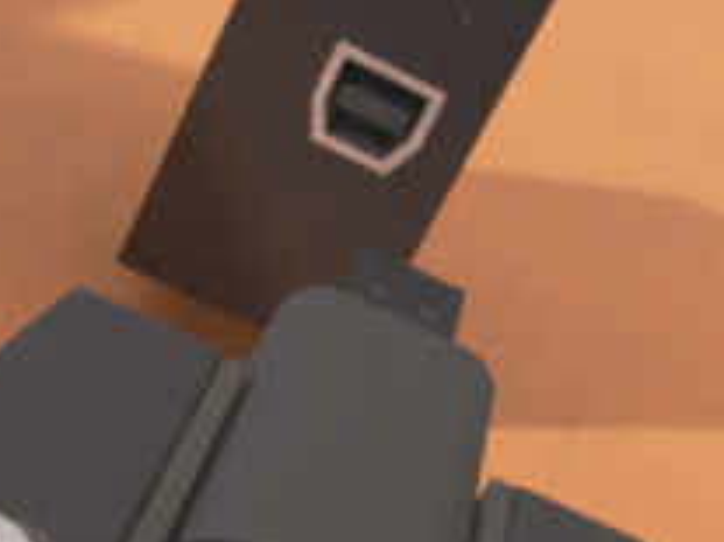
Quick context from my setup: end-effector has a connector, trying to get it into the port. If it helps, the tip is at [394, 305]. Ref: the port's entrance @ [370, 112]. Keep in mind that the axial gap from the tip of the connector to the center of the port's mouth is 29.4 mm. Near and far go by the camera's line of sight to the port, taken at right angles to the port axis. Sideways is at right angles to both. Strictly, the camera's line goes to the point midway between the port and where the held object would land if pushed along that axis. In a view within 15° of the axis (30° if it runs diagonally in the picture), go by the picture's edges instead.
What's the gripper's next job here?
Shift the connector 7.4 mm to the left and 0.8 mm nearer to the camera. Then slide it straight in.
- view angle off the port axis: 23.2°
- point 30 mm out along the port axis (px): [298, 263]
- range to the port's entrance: 13.3 cm
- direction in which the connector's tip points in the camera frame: [-0.01, -0.42, 0.91]
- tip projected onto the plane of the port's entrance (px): [445, 151]
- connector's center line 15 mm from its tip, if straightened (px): [357, 418]
